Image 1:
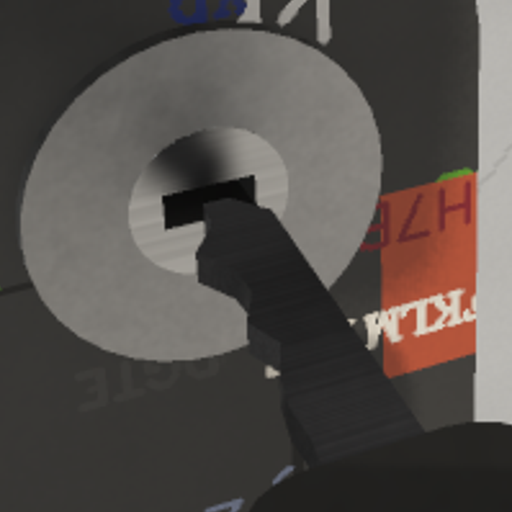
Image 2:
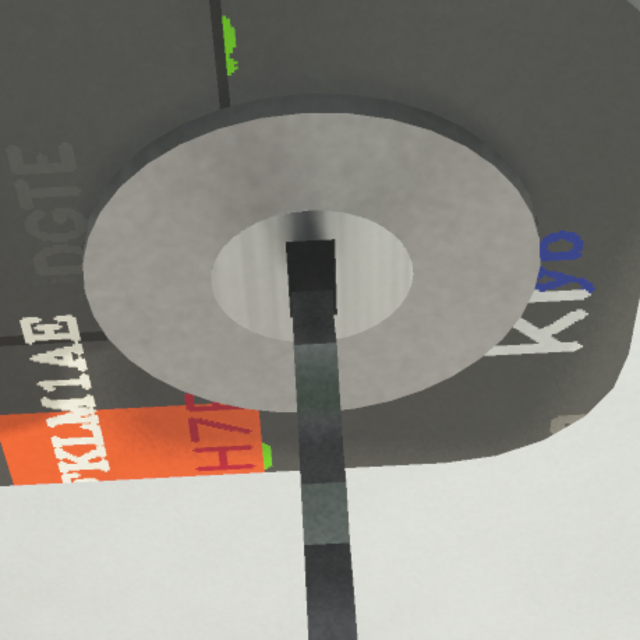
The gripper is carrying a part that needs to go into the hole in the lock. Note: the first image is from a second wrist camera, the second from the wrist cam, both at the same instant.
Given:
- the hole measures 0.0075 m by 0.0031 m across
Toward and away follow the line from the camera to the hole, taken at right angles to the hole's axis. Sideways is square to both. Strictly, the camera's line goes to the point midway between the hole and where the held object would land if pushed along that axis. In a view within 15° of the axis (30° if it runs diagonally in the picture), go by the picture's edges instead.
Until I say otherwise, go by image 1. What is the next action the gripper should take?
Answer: It's lined up and straight, so push it straight in.
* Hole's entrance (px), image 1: x=210, y=201
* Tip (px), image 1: x=216, y=215
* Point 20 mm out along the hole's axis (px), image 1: x=300, y=346
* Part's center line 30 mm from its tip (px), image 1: x=368, y=459
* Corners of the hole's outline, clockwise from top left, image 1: x=161, y=195, x=254, y=174, x=256, y=207, x=164, y=229
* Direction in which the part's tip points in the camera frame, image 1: [-0.40, -0.38, 0.83]
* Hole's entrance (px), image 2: x=312, y=278
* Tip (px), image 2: x=312, y=301
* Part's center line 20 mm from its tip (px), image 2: x=328, y=576
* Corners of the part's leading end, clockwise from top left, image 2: x=291, y=292, x=332, y=289, x=332, y=311, x=292, y=313
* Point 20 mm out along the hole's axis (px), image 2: x=327, y=547
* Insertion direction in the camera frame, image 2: [-0.03, -0.78, 0.62]
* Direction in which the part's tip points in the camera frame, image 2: [-0.04, -0.78, 0.62]
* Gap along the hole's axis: 0.0020 m
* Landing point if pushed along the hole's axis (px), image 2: x=310, y=277
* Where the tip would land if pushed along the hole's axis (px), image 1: x=208, y=202

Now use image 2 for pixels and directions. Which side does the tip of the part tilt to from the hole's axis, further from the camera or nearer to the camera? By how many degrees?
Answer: 0°
